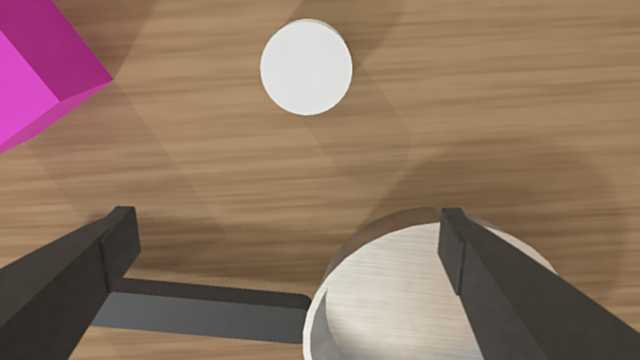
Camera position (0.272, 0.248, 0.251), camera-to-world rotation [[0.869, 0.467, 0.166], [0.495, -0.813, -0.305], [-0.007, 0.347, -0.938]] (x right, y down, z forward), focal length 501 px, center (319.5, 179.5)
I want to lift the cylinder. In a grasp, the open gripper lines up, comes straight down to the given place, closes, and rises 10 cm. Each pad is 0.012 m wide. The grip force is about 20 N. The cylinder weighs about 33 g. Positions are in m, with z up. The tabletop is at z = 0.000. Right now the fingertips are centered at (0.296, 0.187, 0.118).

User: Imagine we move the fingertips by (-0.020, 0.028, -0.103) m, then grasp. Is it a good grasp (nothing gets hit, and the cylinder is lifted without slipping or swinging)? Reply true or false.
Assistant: true

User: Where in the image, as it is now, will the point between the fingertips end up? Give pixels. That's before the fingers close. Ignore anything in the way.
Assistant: (294, 64)

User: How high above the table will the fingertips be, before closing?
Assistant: 0.015 m
